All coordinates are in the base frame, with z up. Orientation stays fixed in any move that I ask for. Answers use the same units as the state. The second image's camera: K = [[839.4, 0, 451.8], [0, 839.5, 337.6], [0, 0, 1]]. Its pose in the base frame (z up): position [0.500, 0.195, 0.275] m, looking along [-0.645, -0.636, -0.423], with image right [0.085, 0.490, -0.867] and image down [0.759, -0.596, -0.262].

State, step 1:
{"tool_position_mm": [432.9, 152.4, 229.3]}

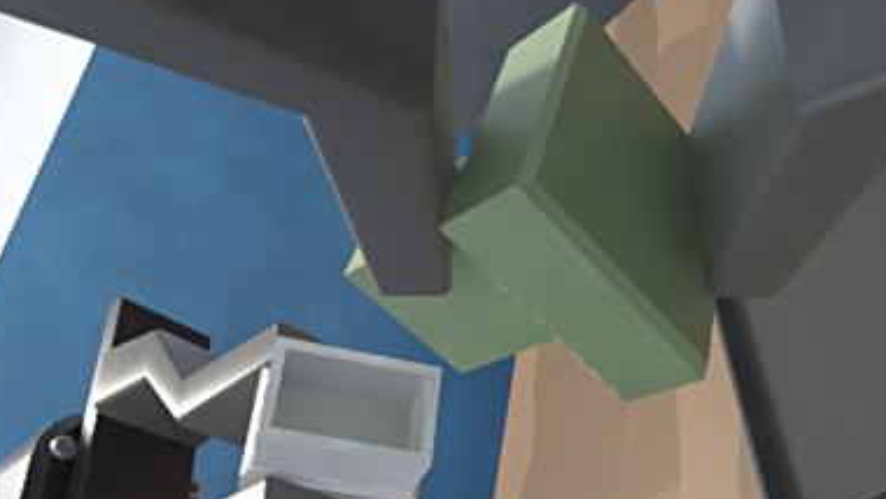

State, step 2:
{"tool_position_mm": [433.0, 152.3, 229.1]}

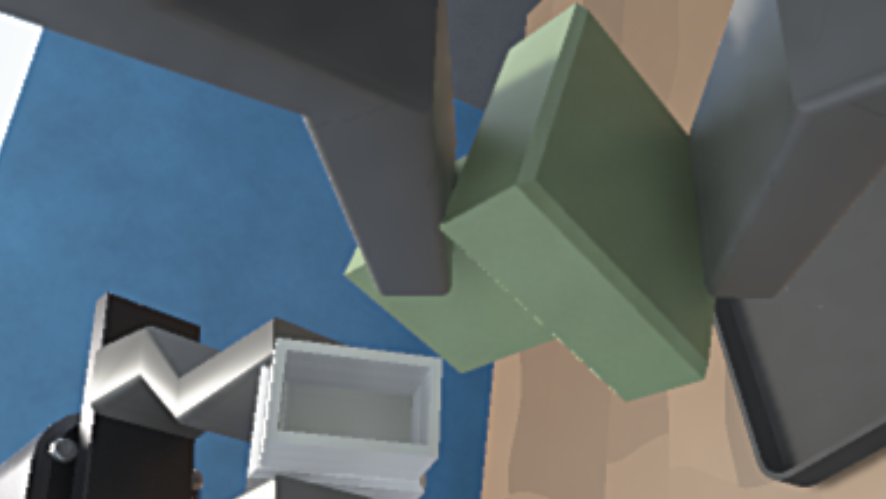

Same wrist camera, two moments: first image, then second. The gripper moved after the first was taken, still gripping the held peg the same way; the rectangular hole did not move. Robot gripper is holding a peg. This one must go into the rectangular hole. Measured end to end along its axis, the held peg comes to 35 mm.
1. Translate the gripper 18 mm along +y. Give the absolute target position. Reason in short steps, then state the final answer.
Now at [433.0, 152.3, 229.1]
Move by [0.0, 18.0, 0.0]
x: 433.0 + 0.0 = 433.0
y: 152.3 + 18.0 = 170.3
z: 229.1 + 0.0 = 229.1
Answer: [433.0, 170.3, 229.1]

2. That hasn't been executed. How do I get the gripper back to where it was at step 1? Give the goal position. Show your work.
Now at [433.0, 152.3, 229.1]
Move by [-0.1, 0.1, 0.2]
x: 433.0 - 0.1 = 432.9
y: 152.3 + 0.1 = 152.4
z: 229.1 + 0.2 = 229.3
Answer: [432.9, 152.4, 229.3]
